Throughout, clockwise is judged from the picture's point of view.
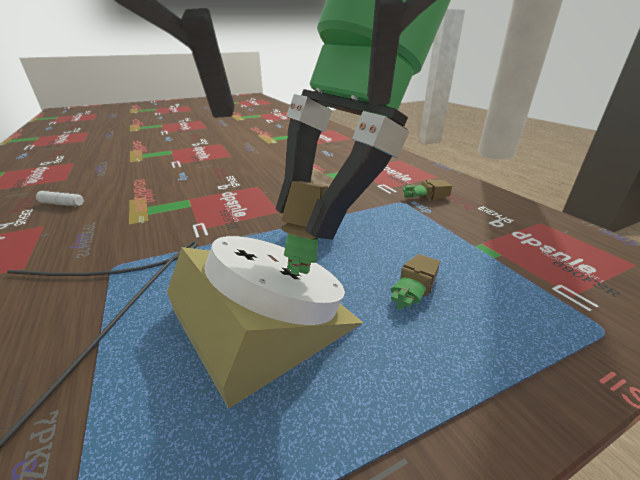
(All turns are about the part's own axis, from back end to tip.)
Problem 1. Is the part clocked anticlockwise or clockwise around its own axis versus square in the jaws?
anticlockwise
